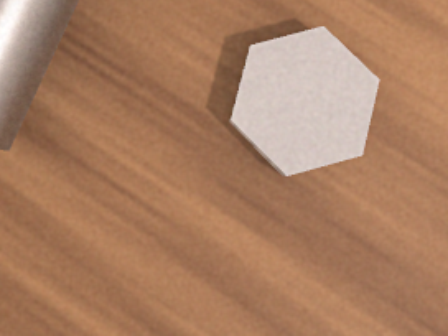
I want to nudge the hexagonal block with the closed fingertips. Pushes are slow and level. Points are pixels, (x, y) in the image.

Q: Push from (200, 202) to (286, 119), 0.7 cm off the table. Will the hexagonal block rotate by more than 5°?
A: No.
